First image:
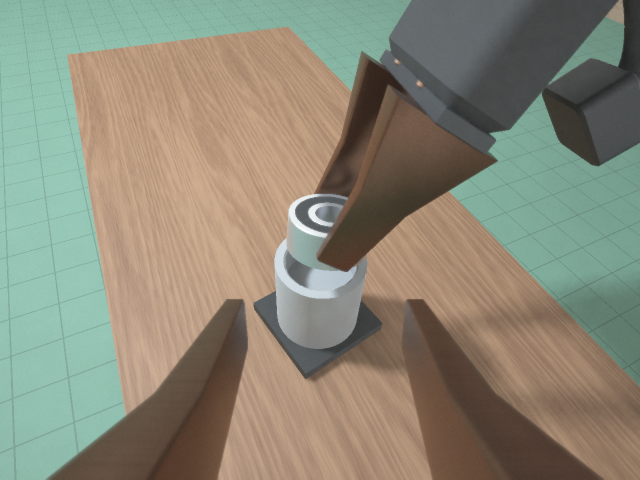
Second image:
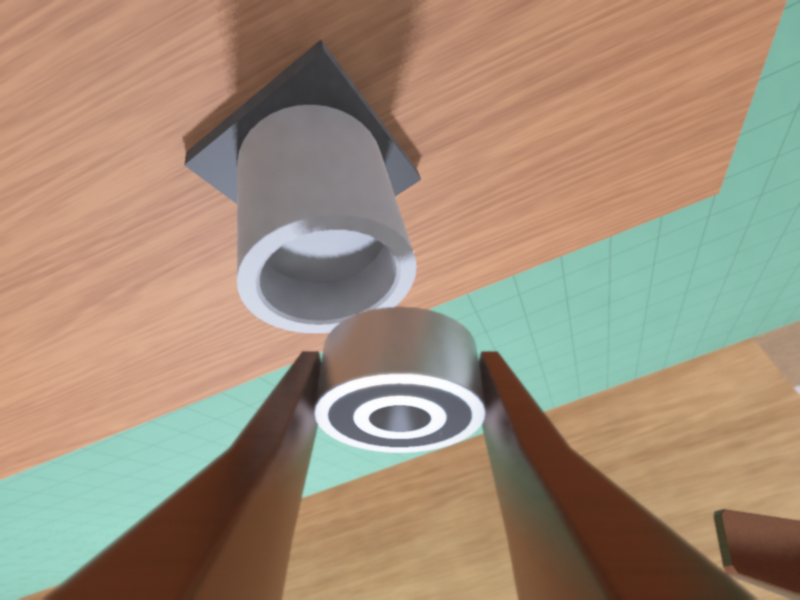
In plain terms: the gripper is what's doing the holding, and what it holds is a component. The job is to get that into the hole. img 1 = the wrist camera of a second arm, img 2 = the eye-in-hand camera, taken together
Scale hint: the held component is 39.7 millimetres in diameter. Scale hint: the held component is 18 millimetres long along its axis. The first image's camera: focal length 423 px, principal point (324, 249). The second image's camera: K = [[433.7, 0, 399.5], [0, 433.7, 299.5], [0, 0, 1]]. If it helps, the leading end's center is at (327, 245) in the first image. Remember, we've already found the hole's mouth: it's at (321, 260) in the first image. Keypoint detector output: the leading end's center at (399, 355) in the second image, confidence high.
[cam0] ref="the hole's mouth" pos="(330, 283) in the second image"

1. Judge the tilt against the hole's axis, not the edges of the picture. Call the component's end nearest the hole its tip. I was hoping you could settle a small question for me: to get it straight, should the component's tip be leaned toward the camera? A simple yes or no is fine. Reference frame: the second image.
Yes
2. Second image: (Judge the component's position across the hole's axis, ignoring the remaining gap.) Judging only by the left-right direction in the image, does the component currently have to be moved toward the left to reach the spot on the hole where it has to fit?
Yes
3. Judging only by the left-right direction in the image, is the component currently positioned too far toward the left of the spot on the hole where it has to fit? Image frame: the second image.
No
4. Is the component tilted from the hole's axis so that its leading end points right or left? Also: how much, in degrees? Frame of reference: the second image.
12° right
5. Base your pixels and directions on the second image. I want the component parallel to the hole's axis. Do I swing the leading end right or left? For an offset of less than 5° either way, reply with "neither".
Left
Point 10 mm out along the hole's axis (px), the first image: (322, 248)
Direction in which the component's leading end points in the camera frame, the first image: [-0.10, 0.81, 0.58]
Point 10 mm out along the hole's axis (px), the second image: (335, 309)
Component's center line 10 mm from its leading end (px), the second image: (399, 390)
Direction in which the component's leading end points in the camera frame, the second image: [0.00, -0.75, 0.66]
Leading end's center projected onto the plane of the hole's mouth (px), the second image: (379, 273)
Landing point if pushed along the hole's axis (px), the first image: (324, 281)
